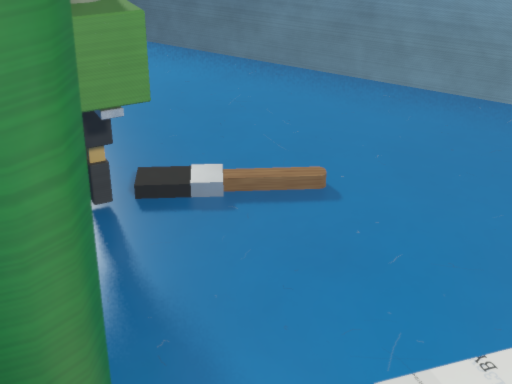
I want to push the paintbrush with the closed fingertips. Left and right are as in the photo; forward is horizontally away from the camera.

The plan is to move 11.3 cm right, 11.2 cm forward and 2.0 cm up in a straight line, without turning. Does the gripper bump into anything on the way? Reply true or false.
true
